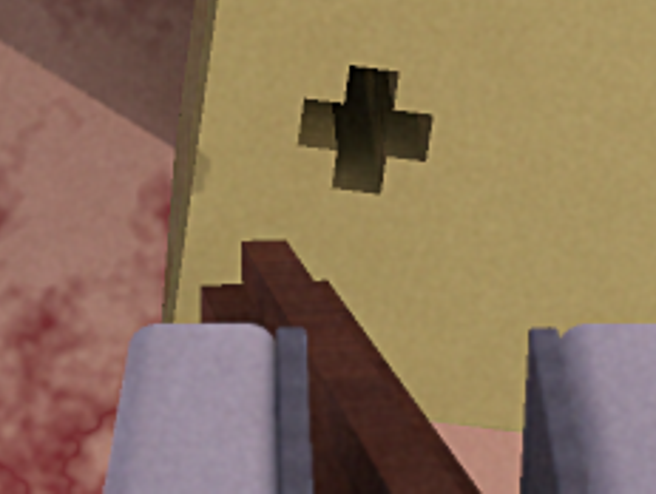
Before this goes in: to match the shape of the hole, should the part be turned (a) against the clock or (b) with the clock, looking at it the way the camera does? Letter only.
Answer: b
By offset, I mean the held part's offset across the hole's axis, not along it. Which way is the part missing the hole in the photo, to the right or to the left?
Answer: It's missing it to the left.
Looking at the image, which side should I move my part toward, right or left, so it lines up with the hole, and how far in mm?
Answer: Right, 9.0 mm
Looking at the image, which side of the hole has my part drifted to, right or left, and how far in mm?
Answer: Left, 9.0 mm
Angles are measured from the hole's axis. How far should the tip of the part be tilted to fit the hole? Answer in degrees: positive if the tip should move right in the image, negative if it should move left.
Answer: +8°
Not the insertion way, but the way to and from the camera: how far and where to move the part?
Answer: 9.7 mm closer to the camera
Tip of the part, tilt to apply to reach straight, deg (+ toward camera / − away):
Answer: 12°
